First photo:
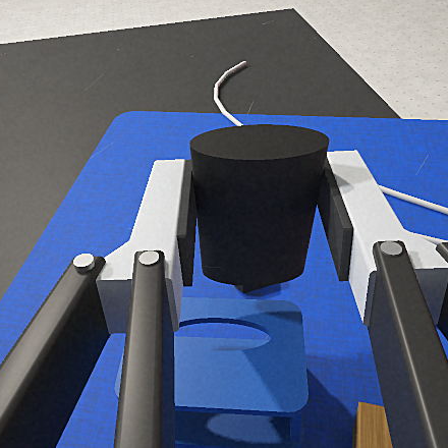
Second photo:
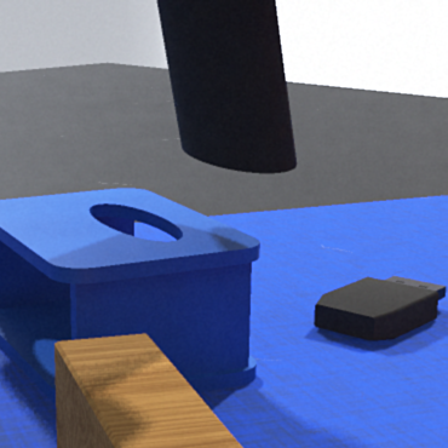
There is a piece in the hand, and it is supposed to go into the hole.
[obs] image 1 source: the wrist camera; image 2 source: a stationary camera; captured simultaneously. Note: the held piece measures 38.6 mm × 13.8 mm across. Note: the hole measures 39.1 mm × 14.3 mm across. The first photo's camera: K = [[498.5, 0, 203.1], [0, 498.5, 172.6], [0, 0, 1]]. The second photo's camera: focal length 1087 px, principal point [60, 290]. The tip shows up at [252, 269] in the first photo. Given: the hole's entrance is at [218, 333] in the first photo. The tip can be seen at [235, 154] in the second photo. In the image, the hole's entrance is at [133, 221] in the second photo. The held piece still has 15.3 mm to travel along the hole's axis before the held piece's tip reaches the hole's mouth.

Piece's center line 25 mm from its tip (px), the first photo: [254, 231]
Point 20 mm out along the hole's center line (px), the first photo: [215, 298]
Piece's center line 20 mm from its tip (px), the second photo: [221, 61]
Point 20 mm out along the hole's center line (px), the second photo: [133, 130]
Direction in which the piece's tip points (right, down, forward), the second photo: [0.20, 0.90, 0.39]
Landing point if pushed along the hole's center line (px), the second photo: [234, 224]
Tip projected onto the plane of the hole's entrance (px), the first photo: [253, 296]

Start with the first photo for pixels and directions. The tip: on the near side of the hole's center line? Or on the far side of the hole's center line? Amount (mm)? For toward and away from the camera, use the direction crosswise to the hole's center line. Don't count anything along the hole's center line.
17 mm to the far side

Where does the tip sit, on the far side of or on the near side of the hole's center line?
Far side

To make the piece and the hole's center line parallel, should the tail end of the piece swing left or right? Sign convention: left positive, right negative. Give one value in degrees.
1

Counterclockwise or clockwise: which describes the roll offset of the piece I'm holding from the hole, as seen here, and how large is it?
Counterclockwise, 4°.

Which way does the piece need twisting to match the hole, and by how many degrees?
Clockwise, 4°

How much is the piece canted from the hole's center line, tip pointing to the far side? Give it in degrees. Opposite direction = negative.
12
